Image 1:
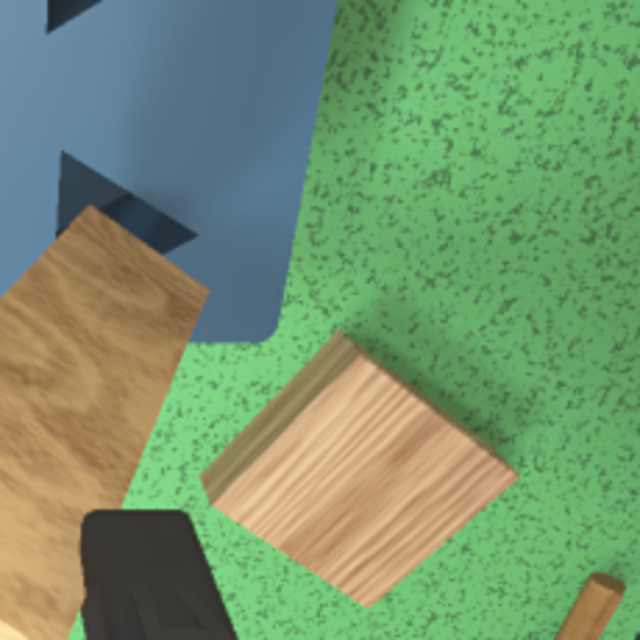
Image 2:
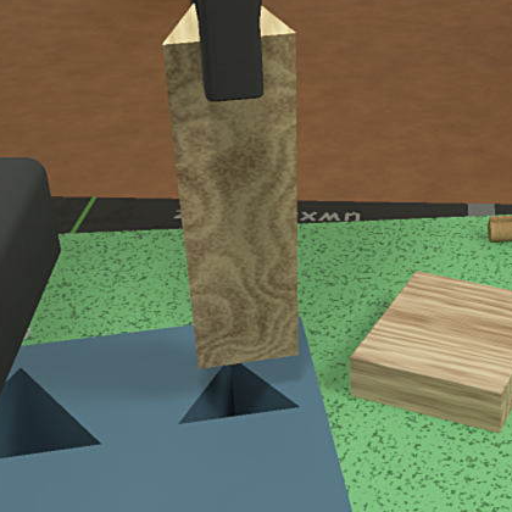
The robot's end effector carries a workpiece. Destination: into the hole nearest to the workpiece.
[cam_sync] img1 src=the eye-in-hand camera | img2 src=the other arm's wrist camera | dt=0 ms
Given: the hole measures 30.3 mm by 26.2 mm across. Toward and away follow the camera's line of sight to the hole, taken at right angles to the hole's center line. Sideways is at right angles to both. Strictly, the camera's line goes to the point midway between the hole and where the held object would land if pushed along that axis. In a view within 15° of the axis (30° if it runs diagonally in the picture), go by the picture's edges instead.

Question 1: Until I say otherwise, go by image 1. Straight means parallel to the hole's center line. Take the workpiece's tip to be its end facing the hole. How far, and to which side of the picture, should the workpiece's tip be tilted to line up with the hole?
17° to the left

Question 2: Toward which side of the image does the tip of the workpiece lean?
Right

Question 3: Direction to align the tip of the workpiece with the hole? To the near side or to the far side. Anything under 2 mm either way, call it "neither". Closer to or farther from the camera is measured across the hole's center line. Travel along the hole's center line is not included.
Near side

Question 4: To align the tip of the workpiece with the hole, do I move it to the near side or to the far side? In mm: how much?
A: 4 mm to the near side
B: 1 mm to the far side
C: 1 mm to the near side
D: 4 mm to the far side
A

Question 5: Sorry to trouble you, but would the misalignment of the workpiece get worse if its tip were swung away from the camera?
Yes

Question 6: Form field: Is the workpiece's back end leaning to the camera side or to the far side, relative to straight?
The back end leans 10° to the camera side.

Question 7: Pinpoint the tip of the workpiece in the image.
(125, 280)

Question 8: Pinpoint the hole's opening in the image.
(103, 235)

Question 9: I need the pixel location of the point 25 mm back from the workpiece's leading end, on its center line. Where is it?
(93, 329)

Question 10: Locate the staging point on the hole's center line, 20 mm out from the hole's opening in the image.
(120, 270)

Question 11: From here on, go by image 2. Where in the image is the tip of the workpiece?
(245, 338)

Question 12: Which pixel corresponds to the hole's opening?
(236, 394)

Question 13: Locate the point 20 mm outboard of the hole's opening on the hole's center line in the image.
(231, 328)

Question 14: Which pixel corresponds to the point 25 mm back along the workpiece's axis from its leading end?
(241, 274)

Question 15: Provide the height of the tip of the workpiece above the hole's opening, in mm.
15

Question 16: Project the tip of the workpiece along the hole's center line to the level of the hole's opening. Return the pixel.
(248, 388)

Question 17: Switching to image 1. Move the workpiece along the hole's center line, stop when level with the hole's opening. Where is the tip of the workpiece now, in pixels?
(112, 253)
